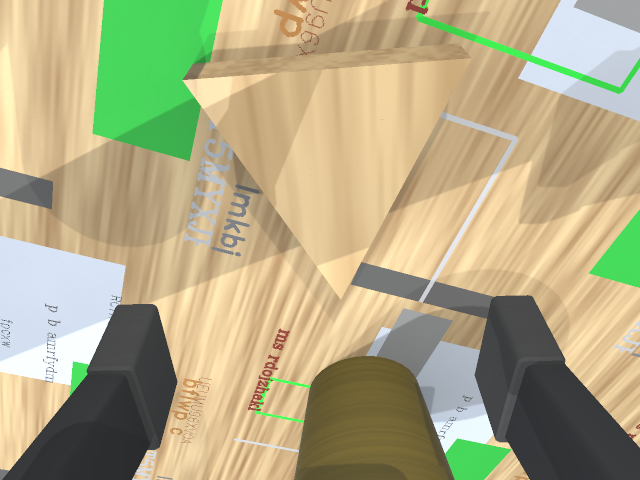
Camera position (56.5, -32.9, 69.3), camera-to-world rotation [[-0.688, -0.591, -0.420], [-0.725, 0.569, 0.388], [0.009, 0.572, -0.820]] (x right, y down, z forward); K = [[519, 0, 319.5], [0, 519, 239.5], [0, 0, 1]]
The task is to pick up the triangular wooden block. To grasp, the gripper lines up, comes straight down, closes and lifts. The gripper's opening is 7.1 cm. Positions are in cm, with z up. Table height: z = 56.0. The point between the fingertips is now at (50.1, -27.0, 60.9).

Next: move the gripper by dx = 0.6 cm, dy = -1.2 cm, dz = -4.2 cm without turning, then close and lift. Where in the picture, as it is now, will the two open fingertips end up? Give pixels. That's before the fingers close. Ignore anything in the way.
(211, 200) and (465, 194)

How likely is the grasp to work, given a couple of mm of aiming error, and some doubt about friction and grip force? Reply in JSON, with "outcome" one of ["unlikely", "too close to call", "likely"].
{"outcome": "likely"}
